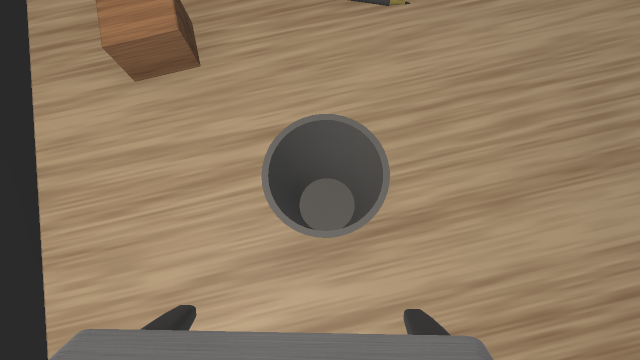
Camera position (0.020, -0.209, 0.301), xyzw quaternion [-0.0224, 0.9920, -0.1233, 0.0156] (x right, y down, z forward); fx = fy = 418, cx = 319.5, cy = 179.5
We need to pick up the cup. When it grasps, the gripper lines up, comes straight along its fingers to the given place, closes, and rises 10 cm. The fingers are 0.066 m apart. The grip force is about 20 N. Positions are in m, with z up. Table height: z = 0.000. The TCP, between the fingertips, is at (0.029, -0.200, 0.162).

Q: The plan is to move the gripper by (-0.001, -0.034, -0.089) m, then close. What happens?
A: It slips out as the fingers close.

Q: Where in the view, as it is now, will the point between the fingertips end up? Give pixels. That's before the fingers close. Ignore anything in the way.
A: (317, 237)
